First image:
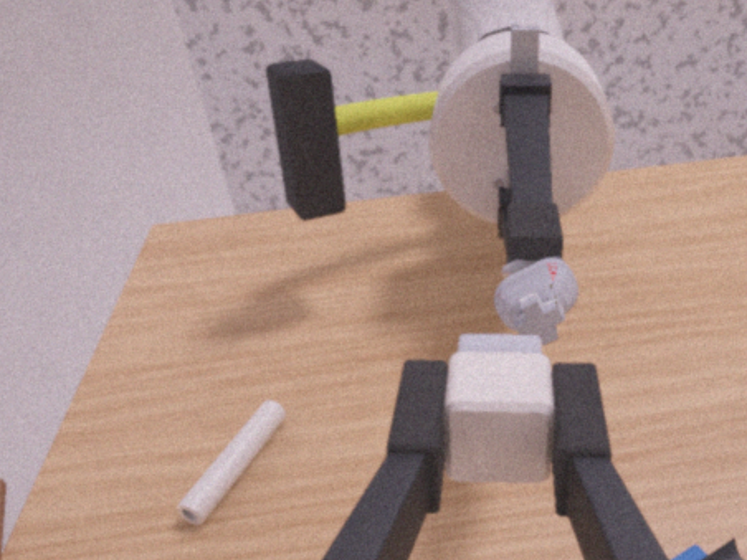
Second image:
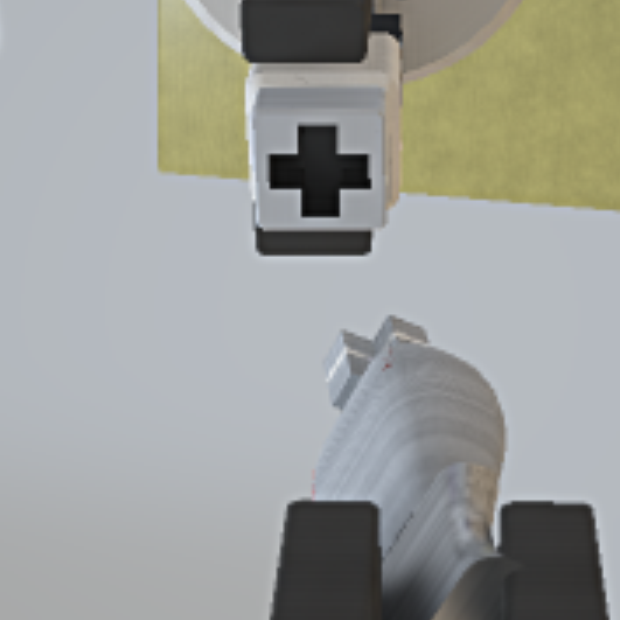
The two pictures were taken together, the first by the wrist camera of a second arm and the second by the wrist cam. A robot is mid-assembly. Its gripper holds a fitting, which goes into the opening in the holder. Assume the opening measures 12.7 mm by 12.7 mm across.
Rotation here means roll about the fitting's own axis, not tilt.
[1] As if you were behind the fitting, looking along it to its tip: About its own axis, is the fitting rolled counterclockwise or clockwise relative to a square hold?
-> clockwise
